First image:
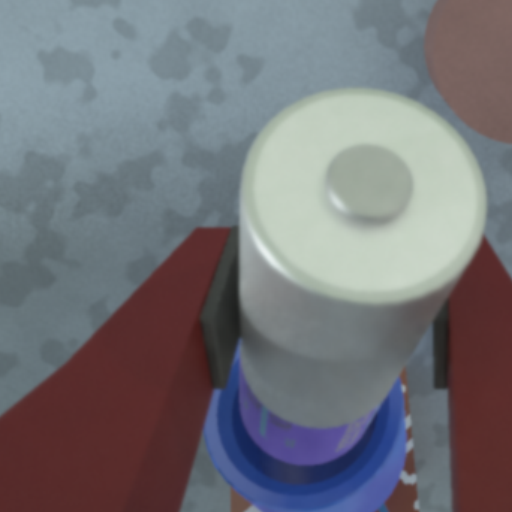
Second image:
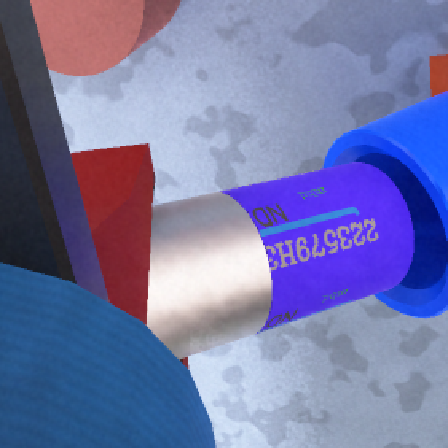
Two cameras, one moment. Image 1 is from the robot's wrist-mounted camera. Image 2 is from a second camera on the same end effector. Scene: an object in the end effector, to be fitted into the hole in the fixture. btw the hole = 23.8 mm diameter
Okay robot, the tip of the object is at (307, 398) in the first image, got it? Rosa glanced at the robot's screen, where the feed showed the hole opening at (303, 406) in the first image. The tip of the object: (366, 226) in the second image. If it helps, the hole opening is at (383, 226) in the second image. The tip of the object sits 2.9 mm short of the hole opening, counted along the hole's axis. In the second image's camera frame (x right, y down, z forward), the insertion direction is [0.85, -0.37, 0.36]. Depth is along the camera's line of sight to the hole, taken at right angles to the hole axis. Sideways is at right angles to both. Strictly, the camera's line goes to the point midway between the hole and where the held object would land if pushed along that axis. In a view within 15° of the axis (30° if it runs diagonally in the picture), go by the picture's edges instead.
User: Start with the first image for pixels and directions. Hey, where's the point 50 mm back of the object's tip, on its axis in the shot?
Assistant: (342, 278)
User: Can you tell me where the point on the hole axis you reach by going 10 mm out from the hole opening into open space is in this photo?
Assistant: (294, 389)
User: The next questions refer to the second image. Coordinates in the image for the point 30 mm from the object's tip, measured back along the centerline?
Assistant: (204, 271)
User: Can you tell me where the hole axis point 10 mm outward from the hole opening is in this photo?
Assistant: (334, 250)
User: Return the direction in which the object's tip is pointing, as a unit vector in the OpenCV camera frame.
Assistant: [0.86, -0.21, 0.46]
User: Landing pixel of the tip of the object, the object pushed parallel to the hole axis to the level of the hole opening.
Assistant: (380, 219)
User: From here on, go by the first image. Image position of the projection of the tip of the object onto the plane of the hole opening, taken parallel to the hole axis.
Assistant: (309, 403)
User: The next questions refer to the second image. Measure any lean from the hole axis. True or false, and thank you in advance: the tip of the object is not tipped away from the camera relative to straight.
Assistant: False
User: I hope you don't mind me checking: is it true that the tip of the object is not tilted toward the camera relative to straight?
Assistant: Yes
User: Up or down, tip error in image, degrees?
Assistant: Down 8°
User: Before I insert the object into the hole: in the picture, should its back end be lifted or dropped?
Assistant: Dropped
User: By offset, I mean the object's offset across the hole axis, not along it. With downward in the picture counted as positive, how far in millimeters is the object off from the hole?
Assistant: -1.2 mm
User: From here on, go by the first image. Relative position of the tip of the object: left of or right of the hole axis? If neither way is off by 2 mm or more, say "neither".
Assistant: neither
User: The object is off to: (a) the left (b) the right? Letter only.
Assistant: b
